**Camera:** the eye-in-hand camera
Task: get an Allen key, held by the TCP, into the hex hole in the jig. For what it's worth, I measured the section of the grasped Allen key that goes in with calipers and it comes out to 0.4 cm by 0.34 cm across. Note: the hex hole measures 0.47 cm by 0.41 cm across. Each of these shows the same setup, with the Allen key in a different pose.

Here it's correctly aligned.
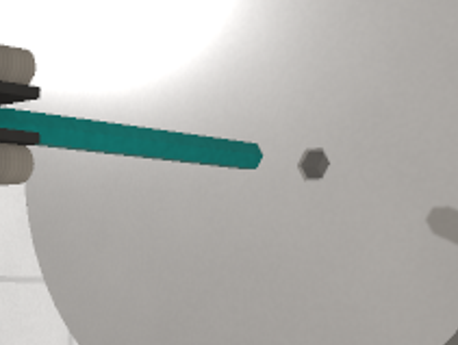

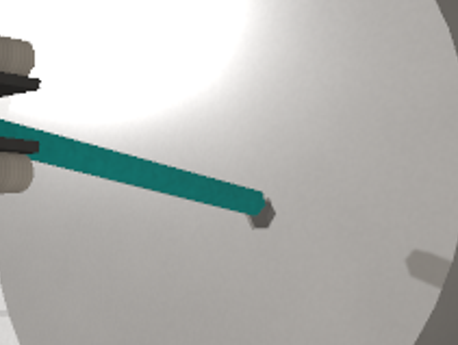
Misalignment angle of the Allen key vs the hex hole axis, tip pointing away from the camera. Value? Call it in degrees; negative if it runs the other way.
-1

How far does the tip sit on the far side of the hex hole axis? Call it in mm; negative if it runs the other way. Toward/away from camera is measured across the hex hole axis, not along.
-8

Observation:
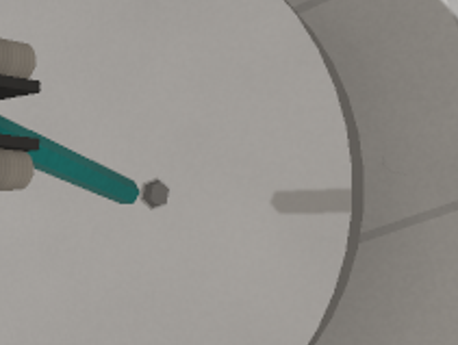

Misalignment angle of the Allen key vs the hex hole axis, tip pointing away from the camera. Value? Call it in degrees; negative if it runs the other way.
-1

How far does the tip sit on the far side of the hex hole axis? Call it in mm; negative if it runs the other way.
0
